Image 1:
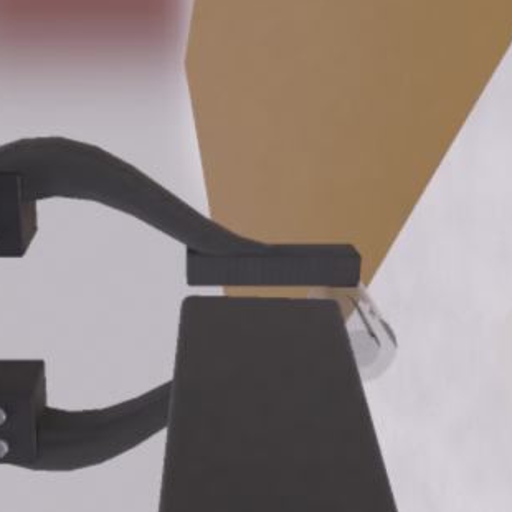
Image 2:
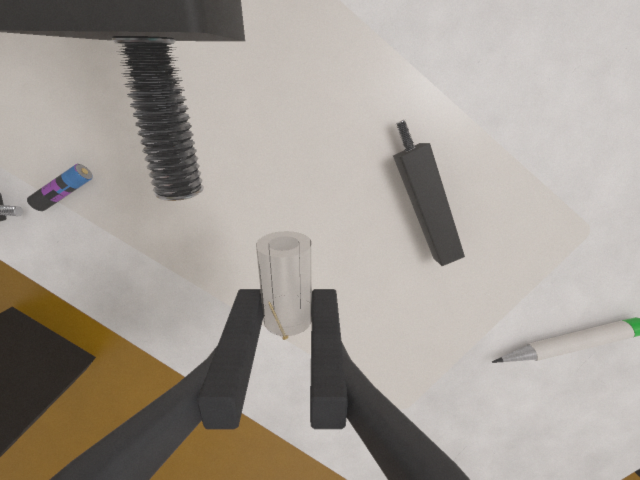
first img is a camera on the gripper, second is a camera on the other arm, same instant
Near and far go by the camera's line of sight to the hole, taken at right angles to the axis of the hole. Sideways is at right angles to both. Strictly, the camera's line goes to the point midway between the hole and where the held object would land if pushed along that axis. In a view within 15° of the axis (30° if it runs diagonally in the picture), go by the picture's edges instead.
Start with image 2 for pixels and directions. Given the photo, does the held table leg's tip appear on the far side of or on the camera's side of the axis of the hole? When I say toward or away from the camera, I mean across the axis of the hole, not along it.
camera's side
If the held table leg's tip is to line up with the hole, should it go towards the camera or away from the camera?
away
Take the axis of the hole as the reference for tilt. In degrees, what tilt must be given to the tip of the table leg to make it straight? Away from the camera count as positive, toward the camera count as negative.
-3°
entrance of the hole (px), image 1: (359, 349)
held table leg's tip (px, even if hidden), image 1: (254, 319)
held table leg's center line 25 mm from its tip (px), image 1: (258, 378)
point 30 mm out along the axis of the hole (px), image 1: (393, 414)
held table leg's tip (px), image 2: (179, 192)
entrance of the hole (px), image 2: (283, 243)
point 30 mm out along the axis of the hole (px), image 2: (277, 126)
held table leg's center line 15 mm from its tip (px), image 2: (157, 95)
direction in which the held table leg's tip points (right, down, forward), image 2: [-0.01, 0.86, 0.51]
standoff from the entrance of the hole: 22.5 mm
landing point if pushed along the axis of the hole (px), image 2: (202, 298)
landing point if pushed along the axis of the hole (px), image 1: (245, 279)
